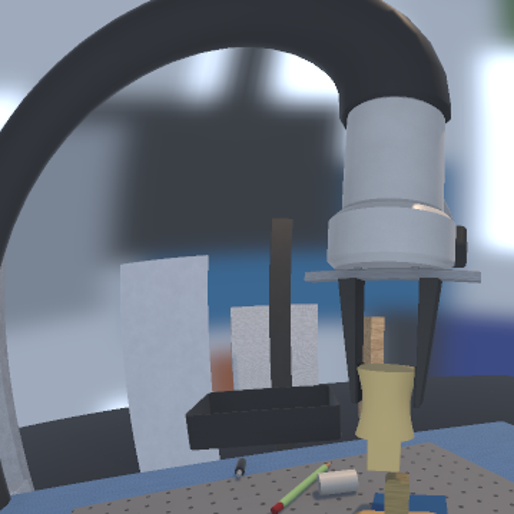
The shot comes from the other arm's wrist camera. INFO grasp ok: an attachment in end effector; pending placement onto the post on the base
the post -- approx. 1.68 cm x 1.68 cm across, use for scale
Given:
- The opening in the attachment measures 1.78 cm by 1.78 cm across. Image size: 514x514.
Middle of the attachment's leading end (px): (383, 464)
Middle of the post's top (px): (397, 476)
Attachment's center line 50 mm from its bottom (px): (386, 393)
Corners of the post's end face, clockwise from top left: (388, 472), (406, 472), (406, 480), (387, 479)
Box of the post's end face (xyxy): [387, 472, 406, 480]
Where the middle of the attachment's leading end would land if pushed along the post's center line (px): (383, 475)
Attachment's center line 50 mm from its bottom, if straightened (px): (384, 391)
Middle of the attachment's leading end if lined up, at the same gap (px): (397, 464)
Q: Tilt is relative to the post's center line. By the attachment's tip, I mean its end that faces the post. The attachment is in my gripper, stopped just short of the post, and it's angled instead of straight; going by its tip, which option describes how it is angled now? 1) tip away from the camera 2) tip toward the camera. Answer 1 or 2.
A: 1
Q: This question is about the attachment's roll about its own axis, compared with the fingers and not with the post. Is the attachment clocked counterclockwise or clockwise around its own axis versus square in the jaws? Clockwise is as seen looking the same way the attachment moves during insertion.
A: Counterclockwise
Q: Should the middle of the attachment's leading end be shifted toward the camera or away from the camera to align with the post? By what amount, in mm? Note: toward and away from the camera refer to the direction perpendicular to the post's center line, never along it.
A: Can't tell exactly from this view: probably between 7.0 mm toward and 4.0 mm away. I'd look again from closer, or from another side.
